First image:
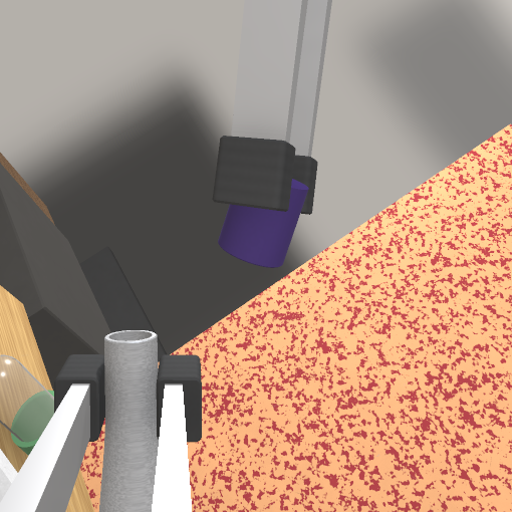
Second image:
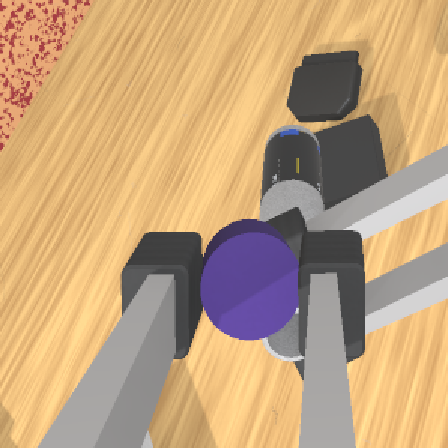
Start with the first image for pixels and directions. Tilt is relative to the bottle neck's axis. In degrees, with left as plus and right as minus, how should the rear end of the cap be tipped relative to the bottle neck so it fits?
+19°
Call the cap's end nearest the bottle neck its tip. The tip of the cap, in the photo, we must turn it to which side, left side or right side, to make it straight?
right
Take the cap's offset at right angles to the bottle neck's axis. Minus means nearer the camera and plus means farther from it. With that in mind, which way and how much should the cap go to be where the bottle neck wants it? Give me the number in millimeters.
+4.5 mm
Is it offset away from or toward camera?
Toward
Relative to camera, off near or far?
Near
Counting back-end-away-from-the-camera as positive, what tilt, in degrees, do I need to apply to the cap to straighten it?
15 degrees
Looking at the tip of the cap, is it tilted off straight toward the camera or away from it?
Away
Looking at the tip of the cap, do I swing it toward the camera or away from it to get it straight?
Toward
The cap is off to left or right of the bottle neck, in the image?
Right
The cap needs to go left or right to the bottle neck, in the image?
Left
